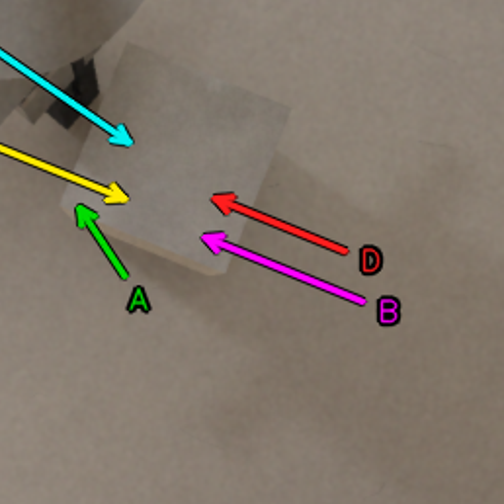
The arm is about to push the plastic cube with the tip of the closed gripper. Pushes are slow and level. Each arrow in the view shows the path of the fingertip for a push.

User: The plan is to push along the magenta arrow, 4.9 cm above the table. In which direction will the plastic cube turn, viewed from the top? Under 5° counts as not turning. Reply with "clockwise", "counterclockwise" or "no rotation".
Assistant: clockwise
